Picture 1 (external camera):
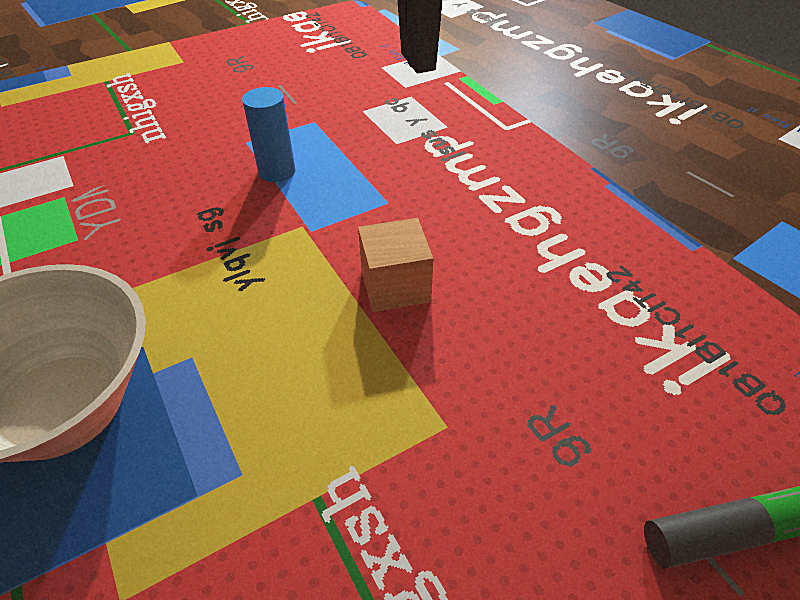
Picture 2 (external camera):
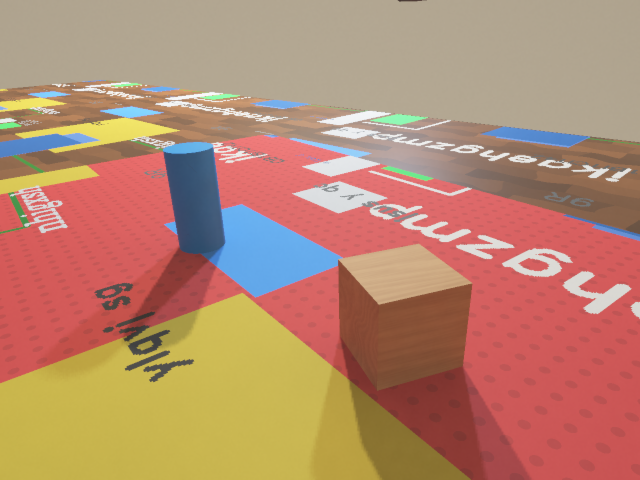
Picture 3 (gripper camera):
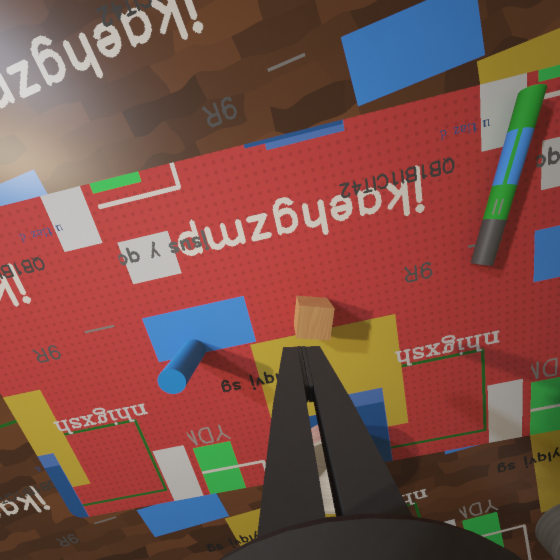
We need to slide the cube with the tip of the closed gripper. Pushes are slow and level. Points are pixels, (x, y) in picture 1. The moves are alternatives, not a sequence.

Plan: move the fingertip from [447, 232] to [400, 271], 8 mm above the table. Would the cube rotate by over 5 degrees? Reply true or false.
true

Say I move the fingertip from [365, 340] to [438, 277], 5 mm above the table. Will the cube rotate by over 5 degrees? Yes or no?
Yes

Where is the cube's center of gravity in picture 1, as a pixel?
[395, 264]

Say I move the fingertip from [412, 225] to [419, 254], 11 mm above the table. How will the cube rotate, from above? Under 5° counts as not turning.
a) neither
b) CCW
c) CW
c

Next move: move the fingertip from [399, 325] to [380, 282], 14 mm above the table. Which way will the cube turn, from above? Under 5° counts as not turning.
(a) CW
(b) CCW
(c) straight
a

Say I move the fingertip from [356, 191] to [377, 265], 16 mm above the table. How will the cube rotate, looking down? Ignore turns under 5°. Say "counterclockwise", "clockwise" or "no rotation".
counterclockwise

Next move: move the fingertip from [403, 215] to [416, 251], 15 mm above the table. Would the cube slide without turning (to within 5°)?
No
